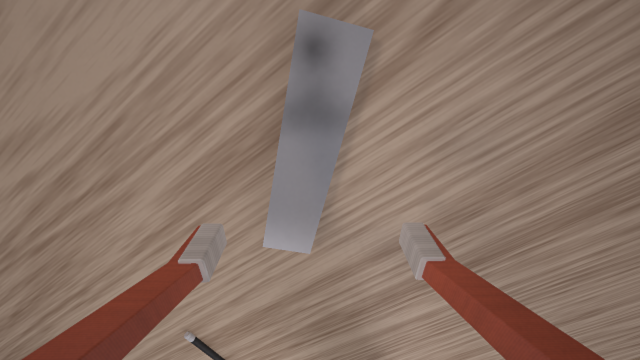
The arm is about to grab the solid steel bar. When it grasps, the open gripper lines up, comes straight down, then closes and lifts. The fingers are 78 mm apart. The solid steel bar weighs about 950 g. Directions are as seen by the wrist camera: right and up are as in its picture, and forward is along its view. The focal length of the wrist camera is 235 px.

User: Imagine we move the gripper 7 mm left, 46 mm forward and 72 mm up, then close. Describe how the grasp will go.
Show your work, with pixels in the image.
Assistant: Open fingertips: [242, 103] and [364, 104]
Their height above the table: 9 mm
Way in: clear.
The fingers overlap it by 9 mm from their tips.
Width at the pads: 41 mm
Once gripped, the pads press on it about 10° from head-on.
Weight: about 950 g
Center of mass: [306, 157], 38 mm horizontally from the middle of where it's gripped
That's more twist than the pads can resist.
Answer: It swings in the fingers, since they grip too far from its center of mass.

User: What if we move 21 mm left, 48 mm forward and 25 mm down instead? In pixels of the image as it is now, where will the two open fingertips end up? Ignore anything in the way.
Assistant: [223, 255] and [343, 254]

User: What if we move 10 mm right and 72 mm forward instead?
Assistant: [278, 211] and [381, 211]
